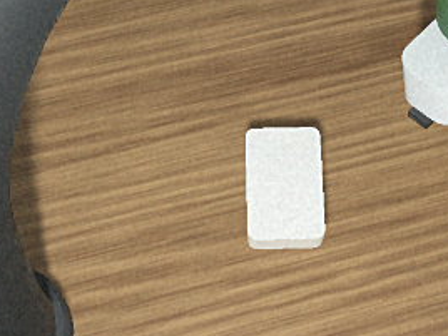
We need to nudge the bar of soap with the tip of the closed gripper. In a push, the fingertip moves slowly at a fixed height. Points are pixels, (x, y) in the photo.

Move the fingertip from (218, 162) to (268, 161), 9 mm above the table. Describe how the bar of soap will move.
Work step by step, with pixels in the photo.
In the photo, it goes mostly right.
The center of mass is at (284, 187).
The push's line passes above the center of mass.
Pushing right, above the center of mass, turns it clockwise.
Answer: It slides, and turns clockwise by about 25° (seen from above).
